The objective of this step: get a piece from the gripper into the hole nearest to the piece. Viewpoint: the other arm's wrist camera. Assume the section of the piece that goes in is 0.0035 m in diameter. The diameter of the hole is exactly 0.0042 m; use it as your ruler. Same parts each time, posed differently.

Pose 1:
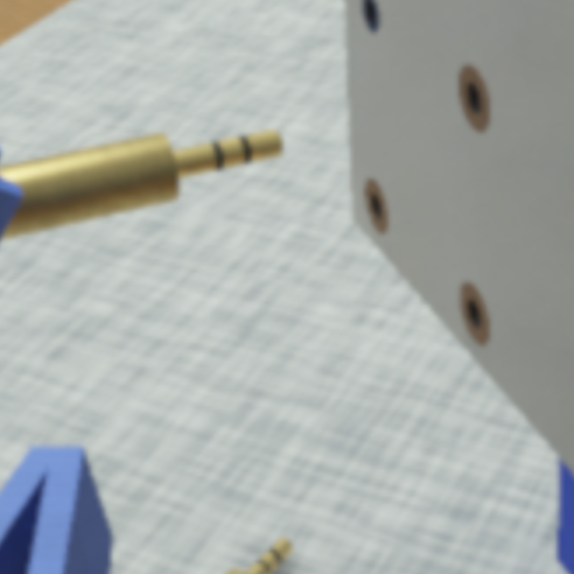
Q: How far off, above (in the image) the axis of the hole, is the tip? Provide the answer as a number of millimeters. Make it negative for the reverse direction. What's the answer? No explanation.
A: -0.1
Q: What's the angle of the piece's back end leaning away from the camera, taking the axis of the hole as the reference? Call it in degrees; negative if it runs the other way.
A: 0
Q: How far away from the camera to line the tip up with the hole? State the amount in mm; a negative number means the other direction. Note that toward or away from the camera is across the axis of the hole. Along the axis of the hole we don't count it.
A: -0.1
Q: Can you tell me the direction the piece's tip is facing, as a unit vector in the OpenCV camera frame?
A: [0.93, -0.18, 0.31]
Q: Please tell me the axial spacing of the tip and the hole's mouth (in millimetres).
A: 26.1

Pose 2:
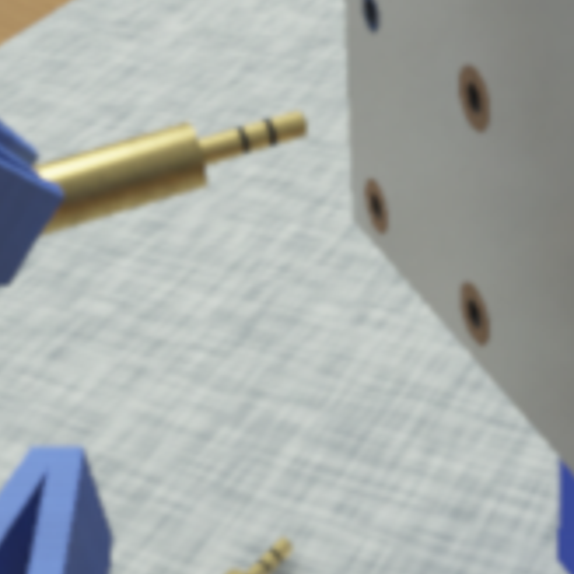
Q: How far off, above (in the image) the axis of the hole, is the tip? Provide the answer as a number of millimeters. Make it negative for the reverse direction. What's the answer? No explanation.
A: 1.5
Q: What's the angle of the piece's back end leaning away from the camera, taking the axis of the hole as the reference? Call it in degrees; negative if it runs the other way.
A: 4
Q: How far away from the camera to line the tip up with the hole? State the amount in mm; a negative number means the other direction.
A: -2.4
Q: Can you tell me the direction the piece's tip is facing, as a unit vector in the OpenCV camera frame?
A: [0.94, -0.26, 0.24]
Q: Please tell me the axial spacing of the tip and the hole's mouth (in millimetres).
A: 21.7

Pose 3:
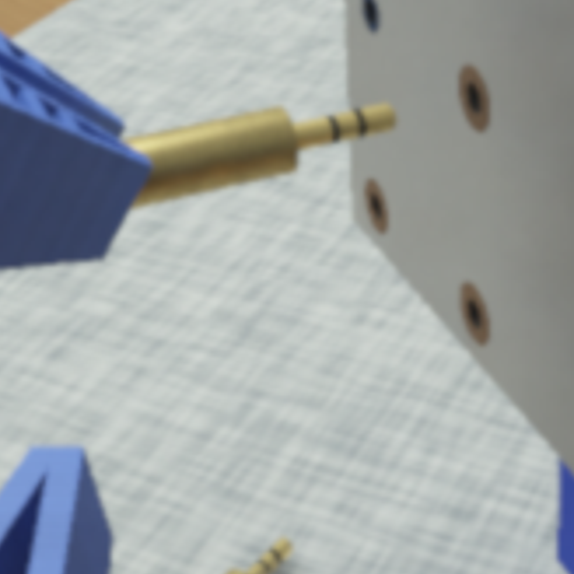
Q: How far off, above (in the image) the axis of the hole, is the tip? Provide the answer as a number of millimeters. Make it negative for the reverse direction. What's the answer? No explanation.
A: 0.0
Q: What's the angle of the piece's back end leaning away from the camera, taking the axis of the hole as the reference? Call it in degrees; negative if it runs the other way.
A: 0
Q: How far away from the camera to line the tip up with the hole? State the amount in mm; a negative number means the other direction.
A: 0.0
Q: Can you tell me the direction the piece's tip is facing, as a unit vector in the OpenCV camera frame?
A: [0.93, -0.18, 0.31]
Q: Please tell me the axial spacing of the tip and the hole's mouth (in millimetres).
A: 11.2

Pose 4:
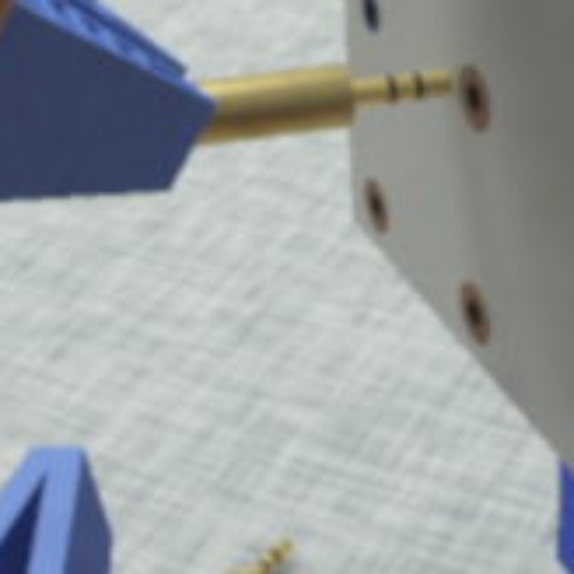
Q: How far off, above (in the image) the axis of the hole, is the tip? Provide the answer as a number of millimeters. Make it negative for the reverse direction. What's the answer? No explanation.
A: 2.6
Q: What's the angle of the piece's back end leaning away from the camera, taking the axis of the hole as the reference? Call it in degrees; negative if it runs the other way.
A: 6
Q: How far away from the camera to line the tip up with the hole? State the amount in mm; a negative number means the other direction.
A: -5.3
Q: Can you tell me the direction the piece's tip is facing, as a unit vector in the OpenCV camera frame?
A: [0.97, -0.11, 0.20]
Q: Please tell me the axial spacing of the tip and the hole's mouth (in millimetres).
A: 0.3

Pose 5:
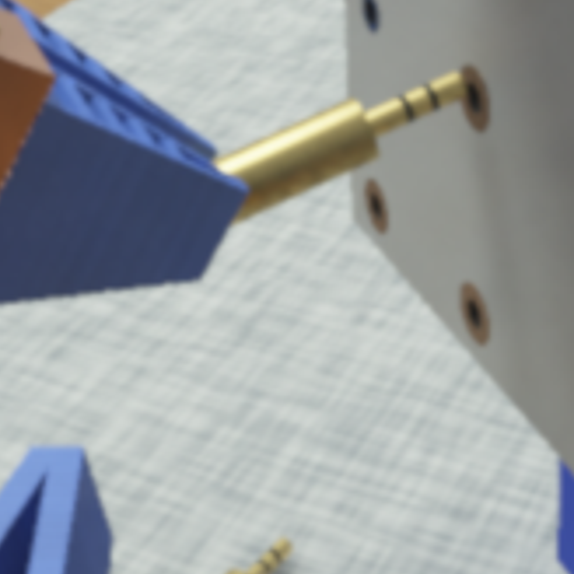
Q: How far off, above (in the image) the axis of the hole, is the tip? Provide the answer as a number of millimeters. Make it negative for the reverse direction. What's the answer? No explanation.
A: 2.1
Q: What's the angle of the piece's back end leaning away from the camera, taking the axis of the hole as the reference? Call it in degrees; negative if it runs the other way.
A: 7
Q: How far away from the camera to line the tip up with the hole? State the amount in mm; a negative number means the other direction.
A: -0.2
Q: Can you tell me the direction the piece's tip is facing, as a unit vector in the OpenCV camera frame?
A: [0.90, -0.39, 0.21]
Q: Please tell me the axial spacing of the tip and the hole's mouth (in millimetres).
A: 1.0

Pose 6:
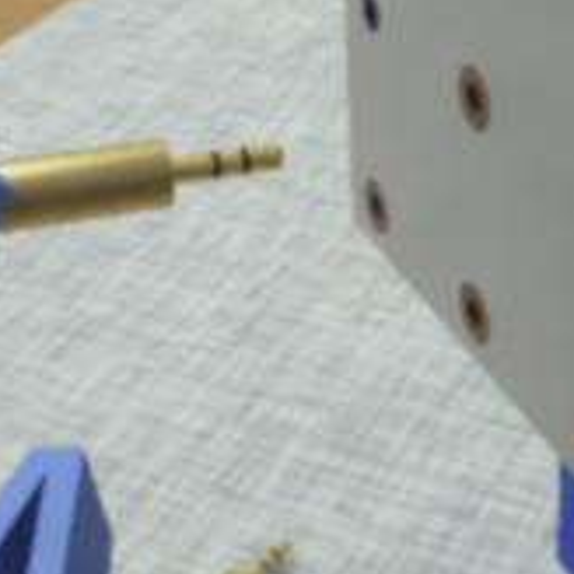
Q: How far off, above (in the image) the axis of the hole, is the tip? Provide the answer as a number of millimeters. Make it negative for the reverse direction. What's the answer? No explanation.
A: -1.7
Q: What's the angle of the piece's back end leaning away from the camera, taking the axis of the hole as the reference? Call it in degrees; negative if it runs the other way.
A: 2
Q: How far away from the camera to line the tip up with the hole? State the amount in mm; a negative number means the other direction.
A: 2.6
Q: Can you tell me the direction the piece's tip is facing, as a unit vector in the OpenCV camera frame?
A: [0.96, -0.12, 0.27]
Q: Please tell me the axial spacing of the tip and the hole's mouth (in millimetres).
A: 27.1

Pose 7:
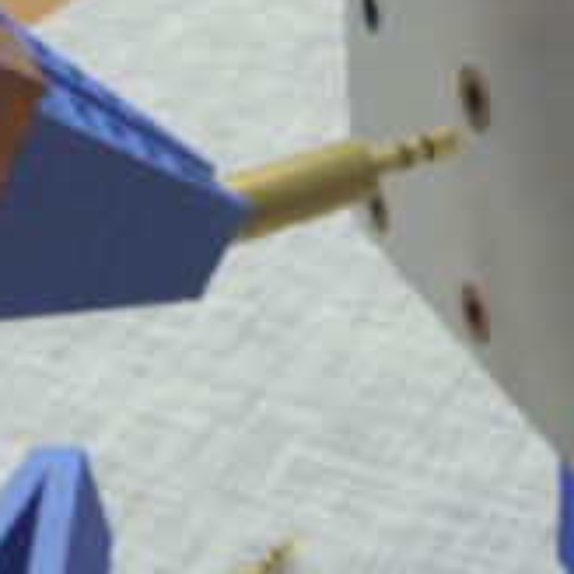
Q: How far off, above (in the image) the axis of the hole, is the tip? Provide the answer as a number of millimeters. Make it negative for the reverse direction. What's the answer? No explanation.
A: -4.5
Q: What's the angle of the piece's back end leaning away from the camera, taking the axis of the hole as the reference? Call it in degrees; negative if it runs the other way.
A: -7
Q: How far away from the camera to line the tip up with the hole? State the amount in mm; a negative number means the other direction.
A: -5.8
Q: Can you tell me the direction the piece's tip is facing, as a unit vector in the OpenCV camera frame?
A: [0.87, -0.23, 0.43]
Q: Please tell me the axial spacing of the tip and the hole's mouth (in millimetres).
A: 1.5

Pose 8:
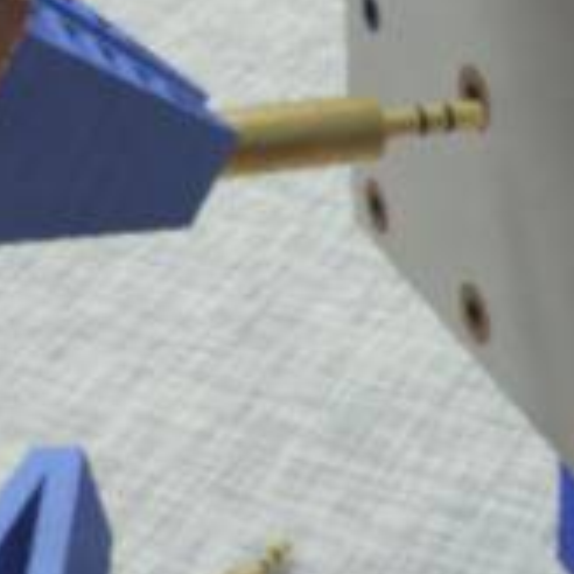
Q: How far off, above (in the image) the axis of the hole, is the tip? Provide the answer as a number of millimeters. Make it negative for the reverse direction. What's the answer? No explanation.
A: -2.1
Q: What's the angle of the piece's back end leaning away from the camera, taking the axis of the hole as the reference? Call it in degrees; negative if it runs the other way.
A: 1
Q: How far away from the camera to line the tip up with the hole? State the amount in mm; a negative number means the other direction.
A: 4.2
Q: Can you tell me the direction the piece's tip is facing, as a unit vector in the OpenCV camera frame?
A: [0.96, -0.09, 0.28]
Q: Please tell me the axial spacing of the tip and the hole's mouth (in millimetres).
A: 1.5
